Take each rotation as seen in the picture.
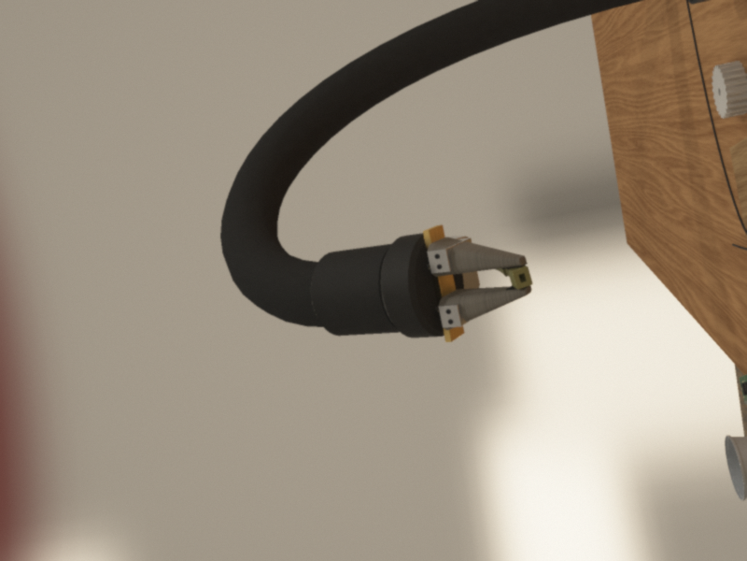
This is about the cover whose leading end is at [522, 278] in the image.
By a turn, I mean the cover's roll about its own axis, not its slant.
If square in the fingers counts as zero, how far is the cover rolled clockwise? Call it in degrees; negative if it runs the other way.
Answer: -6
